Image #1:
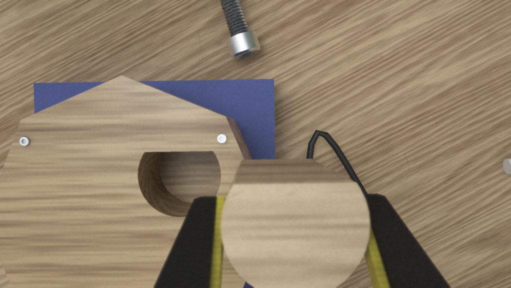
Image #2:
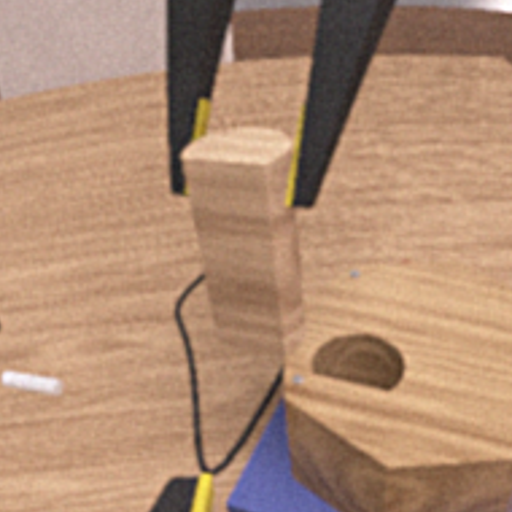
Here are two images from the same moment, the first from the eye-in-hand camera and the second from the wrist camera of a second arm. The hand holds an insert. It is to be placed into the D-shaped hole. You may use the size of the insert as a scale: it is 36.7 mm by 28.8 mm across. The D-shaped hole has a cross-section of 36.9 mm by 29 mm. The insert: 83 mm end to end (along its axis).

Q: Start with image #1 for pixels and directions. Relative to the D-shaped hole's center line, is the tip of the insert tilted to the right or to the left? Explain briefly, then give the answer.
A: Tip at [276, 183]
50 mm back along its center line: [285, 202]
If it were straight, that would be at [280, 202]
The difference has a component of 5.4 px to the right
At about 3.12 px/mm, that's 5.4 / 3.12 = 1.7 mm
Its tail end leans asin(1.7 / 50) = 2° that way, so its tip points to the left
Final answer: left

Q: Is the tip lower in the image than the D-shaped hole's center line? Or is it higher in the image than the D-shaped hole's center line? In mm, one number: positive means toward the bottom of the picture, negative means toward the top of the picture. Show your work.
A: Tip at [276, 183], D-shaped hole at [179, 175]
Gap along the axis ≈ 0.8 mm
Pushed straight in, it lands at [276, 182]
Its miss has a component of 7.1 px toward the bottom of the picture
Scale that way ≈ 2.27 px/mm
Offset = 7.1 / 2.27 = 3.1 mm
Final answer: 3.1

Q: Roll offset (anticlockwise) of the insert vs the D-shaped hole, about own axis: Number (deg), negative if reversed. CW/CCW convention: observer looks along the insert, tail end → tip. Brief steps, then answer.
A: Across its tip, its midline runs from [235, 183] to [318, 182]
Matched to the D-shaped hole, that would run from [235, 183] to [318, 182]
So it's rolled about 0°
Final answer: 0

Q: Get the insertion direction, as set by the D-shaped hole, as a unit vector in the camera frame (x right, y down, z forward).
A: [0.02, -0.04, 1.00]

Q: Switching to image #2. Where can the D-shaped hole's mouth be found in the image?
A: [358, 364]

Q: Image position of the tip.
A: [261, 334]

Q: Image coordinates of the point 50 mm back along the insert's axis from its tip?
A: [246, 229]

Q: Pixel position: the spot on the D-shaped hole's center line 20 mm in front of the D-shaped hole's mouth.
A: [359, 325]

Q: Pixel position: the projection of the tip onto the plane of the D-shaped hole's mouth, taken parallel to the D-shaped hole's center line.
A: [261, 335]

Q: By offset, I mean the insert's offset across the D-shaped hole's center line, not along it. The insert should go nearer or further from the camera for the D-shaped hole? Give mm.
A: Nearer, 19.7 mm.

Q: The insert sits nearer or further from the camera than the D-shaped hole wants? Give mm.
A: Further, 19.7 mm.
